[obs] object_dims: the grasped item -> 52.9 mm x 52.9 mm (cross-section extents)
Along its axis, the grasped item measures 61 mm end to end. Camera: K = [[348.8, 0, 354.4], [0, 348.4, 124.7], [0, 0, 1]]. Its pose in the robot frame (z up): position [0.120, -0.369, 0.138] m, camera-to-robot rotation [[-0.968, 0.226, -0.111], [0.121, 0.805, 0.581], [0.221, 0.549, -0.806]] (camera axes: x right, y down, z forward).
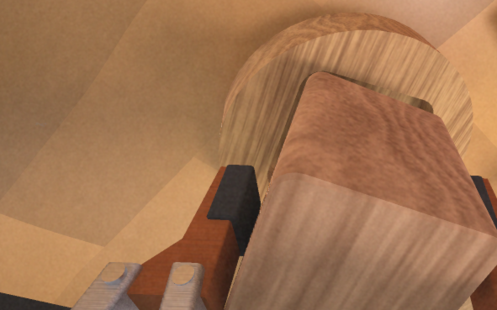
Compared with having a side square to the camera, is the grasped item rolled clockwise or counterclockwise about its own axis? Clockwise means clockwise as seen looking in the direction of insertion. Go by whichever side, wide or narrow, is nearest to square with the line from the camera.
clockwise
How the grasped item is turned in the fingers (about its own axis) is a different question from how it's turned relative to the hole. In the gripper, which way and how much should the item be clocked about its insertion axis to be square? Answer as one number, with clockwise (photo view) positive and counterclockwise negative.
-19°
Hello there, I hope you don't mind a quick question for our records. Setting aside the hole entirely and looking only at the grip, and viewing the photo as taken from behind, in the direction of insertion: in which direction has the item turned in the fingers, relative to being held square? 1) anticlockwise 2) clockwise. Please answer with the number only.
2
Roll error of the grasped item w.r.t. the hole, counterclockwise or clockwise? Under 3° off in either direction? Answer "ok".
ok
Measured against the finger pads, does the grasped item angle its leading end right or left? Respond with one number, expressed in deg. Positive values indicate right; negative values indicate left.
0
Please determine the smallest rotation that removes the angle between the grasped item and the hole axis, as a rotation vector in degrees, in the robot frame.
[-8, -12, 0]
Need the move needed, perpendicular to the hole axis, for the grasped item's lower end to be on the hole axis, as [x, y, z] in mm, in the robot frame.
[-0.3, 7.5, 0.0]
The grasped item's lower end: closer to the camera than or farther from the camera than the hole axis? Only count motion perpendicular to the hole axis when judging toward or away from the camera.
closer
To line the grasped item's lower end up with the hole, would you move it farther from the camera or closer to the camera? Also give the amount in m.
farther, 0.0075 m
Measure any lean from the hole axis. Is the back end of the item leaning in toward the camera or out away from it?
toward
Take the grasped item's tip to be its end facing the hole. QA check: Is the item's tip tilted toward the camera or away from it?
The tip is tilted 10° away from the camera.
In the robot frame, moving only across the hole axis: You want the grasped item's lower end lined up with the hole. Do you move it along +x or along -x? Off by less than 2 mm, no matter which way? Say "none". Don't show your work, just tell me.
none
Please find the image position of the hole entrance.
(350, 146)
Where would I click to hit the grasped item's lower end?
(354, 152)
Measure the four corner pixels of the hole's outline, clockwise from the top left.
(307, 65), (441, 105), (381, 204), (262, 187)
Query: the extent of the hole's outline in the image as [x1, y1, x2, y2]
[262, 65, 441, 204]
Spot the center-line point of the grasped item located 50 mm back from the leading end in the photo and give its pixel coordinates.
(354, 254)
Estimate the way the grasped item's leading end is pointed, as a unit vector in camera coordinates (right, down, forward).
[0.00, -0.46, 0.89]
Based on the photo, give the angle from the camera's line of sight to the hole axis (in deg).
39°
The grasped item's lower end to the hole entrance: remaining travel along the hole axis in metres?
0.0133 m
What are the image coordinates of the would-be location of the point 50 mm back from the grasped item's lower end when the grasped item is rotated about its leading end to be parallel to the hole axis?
(395, 265)
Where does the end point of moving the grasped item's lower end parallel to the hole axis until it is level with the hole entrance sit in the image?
(347, 132)
